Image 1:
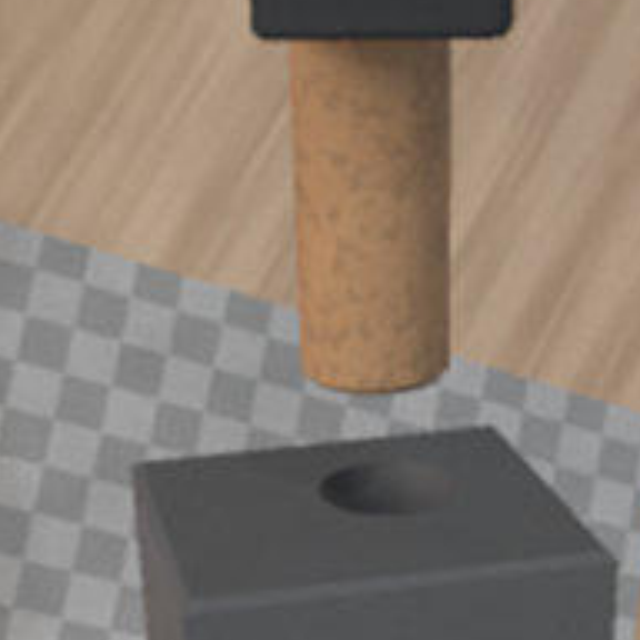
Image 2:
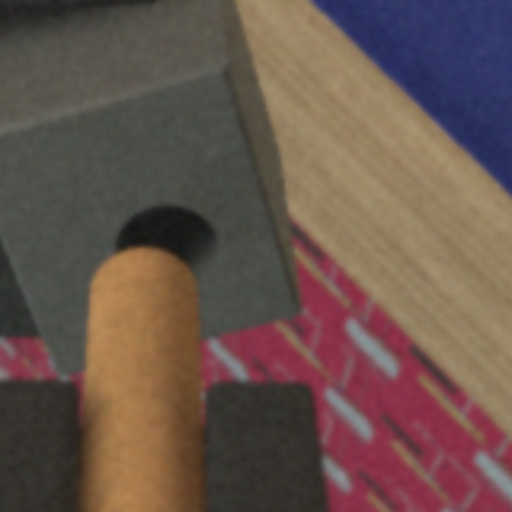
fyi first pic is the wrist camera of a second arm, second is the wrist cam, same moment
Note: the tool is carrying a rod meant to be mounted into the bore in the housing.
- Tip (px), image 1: (375, 374)
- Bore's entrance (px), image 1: (390, 487)
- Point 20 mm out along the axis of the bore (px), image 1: (386, 210)
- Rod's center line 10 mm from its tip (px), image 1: (373, 228)
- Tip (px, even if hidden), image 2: (144, 291)
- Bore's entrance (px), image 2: (167, 251)
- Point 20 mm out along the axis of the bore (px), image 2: (168, 358)
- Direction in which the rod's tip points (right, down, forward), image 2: [0.02, -0.57, 0.82]
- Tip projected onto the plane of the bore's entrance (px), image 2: (144, 244)
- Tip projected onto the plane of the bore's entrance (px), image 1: (378, 499)
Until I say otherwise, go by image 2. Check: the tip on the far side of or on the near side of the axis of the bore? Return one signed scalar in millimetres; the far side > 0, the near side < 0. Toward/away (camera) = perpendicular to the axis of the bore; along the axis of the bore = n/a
-0.8
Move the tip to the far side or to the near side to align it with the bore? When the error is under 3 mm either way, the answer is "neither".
neither
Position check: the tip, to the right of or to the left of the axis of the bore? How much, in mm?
2.3 mm left
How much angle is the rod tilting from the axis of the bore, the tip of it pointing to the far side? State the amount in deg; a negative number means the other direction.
0
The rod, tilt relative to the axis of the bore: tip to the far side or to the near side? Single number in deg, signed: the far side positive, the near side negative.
0
